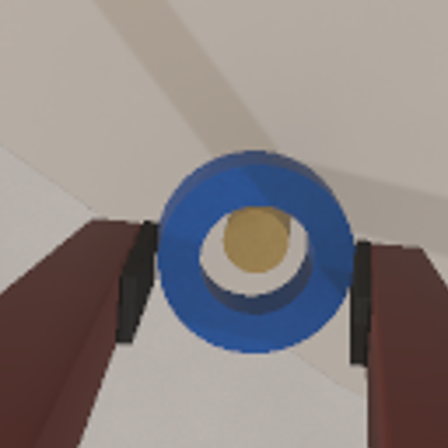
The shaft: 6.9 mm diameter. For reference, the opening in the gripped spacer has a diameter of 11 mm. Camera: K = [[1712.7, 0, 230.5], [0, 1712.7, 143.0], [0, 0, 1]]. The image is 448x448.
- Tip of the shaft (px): (255, 241)
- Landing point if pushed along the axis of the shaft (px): (256, 221)
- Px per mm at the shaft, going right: 9.6

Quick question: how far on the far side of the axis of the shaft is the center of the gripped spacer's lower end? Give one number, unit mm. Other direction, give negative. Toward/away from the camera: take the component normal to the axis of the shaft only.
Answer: -2.2

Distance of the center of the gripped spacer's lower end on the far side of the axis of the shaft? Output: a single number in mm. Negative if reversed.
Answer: -2.2
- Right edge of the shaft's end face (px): (288, 248)
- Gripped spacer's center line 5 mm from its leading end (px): (256, 258)
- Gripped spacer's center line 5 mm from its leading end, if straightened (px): (249, 257)
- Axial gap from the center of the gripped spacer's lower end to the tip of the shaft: 8.0 mm
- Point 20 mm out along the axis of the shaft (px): (244, 301)

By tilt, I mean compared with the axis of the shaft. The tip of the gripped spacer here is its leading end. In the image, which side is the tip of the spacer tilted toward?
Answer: Left

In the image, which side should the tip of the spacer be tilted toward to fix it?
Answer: Right
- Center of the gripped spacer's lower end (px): (252, 242)
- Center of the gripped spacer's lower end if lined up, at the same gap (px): (251, 264)
